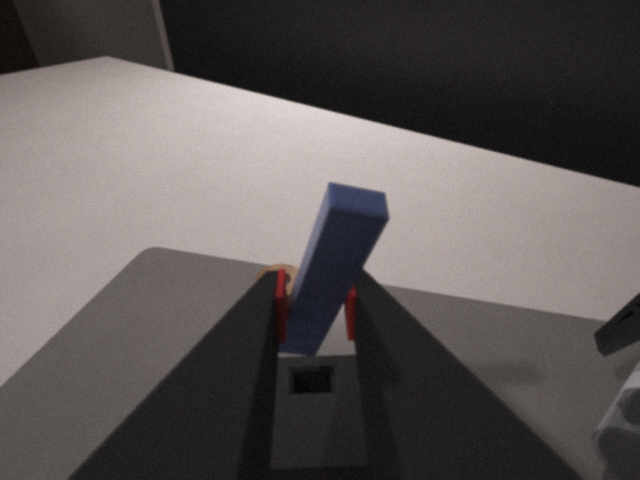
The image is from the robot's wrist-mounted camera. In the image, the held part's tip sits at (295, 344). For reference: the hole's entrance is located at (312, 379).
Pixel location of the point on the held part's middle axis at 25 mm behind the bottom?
(310, 310)
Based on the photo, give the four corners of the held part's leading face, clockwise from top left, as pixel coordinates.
(279, 333), (312, 337), (312, 355), (278, 351)
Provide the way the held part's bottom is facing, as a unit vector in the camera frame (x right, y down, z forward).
[-0.24, 0.64, 0.73]
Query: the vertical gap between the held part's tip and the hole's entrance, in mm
23
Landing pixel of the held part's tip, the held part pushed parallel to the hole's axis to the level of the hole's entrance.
(298, 380)
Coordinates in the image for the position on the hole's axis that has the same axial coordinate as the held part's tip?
(310, 343)
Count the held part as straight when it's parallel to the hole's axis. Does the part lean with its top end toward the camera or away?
toward
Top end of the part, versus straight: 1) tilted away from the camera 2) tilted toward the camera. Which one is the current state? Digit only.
2
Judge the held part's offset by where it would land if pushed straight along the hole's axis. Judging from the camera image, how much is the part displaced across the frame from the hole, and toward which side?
5 mm toward the left
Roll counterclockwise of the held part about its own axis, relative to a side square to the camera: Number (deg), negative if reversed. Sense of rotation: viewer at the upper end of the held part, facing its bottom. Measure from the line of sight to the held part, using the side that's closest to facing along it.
19.4
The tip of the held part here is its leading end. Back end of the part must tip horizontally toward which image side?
Left
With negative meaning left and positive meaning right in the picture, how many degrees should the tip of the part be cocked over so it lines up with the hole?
13.7°
